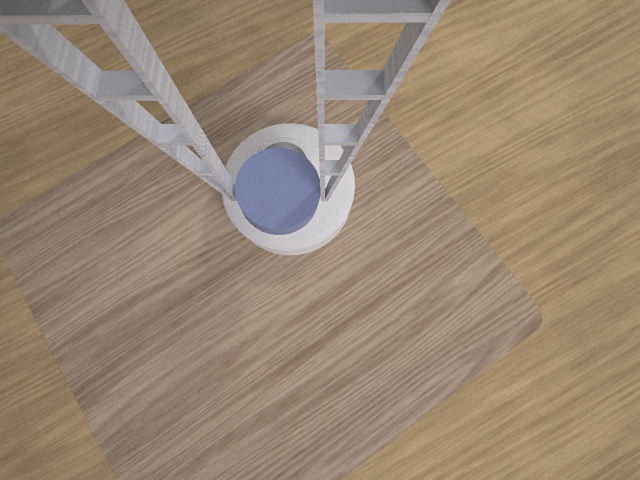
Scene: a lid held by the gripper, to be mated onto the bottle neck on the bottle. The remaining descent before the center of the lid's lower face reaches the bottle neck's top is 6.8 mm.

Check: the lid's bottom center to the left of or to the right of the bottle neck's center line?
Left

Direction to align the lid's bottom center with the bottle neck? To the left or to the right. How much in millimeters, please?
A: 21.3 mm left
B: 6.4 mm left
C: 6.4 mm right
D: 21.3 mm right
C

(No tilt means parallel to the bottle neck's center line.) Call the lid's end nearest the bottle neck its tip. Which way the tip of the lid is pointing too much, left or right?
It points too much to the left.

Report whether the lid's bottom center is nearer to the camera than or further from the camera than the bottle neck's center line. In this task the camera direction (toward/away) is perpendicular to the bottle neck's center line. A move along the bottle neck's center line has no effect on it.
Nearer

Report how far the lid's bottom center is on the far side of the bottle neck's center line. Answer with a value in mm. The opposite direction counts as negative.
-17.2
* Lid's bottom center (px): (279, 196)
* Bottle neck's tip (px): (282, 165)
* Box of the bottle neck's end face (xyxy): [252, 138, 312, 194]
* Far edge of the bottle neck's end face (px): (273, 139)
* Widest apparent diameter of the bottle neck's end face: 60 px
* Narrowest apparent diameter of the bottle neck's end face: 56 px
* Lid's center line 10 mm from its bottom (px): (278, 189)
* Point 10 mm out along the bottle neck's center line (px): (279, 157)
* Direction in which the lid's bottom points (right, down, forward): [-0.09, 0.20, 0.98]
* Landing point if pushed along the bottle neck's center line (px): (281, 201)
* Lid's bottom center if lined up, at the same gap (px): (280, 159)
